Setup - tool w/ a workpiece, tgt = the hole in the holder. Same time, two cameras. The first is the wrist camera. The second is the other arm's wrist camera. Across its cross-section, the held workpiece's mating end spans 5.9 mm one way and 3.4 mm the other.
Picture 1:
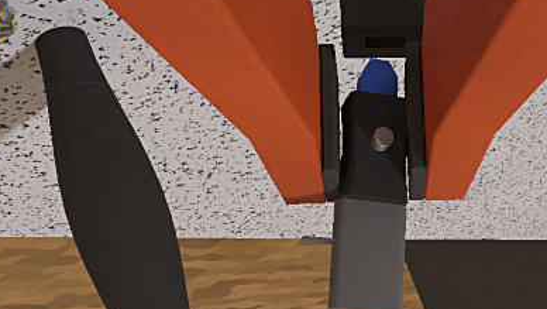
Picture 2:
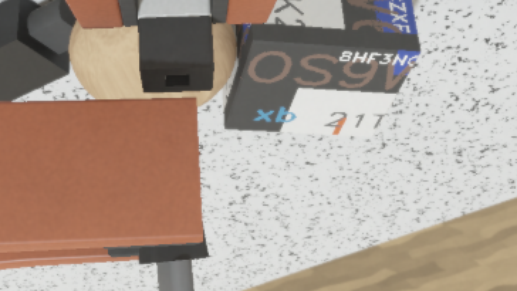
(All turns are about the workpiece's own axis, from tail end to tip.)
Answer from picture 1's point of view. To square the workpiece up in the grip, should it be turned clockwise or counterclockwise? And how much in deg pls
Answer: Counterclockwise, 14 degrees
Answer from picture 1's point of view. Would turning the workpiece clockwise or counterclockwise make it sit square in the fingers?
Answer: Counterclockwise
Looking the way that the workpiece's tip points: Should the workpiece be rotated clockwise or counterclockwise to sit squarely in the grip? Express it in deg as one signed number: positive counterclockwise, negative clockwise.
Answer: 14
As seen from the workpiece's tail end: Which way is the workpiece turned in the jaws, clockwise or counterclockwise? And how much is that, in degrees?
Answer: Clockwise, 14 degrees
